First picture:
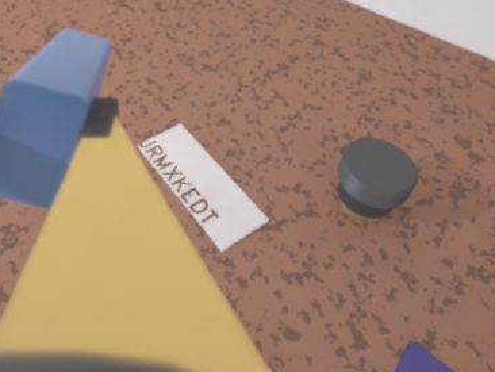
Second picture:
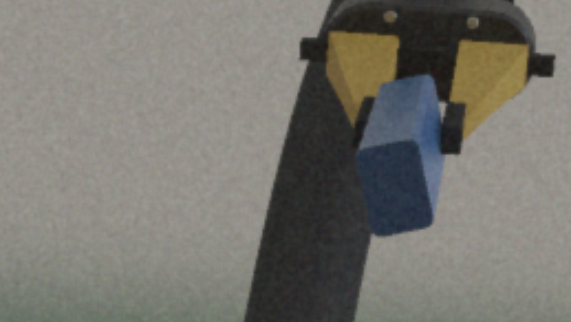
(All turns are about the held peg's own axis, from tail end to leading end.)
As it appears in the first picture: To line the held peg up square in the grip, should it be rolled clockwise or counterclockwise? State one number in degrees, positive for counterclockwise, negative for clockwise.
16
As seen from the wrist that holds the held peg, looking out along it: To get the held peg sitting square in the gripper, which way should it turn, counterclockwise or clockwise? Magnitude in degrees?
16 degrees counterclockwise
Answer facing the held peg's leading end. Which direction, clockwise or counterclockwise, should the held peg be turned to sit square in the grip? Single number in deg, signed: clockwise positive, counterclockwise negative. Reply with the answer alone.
16
